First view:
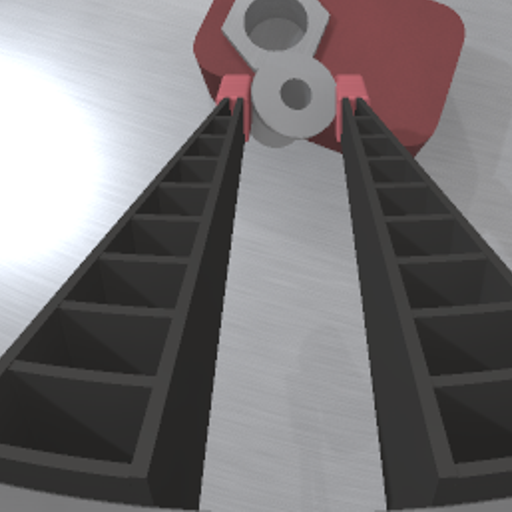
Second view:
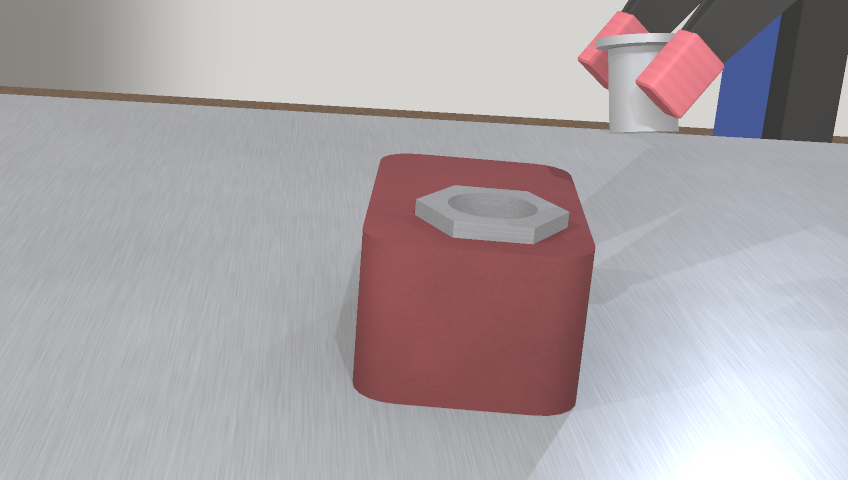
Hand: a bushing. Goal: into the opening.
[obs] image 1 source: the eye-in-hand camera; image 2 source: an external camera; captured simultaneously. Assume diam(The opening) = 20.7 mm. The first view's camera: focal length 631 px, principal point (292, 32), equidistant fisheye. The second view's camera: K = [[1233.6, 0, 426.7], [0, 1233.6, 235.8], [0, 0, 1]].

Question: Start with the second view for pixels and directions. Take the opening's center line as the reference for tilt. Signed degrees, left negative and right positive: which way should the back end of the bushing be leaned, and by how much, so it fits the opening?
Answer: +8°

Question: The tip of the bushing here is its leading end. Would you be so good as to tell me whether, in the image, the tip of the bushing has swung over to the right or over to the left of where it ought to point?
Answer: It has swung 8° over to the right.

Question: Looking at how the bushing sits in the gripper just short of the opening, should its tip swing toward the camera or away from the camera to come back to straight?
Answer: Its tip should swing 13° away from the camera.

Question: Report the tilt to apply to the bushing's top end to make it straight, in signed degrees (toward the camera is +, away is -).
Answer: +13°

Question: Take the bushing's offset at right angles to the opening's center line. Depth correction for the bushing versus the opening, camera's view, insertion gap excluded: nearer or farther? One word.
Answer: nearer

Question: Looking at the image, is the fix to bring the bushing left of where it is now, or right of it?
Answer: The fix is to bring it left.

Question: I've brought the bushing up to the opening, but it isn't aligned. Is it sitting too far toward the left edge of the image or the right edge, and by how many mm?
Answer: The right edge, 32.6 mm
